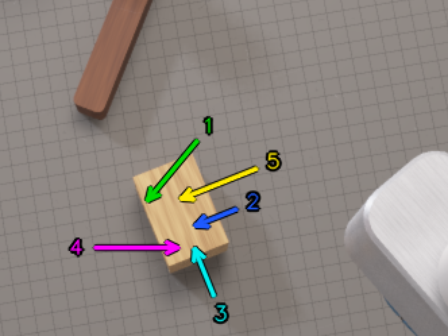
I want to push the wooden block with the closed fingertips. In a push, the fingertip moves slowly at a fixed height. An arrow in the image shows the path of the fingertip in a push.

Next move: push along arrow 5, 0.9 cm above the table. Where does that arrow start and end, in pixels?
From (256, 168) to (181, 198)

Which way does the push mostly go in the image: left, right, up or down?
left

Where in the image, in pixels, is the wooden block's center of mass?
(181, 214)

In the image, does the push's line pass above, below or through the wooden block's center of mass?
Above it

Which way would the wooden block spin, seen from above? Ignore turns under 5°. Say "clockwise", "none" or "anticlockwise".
anticlockwise
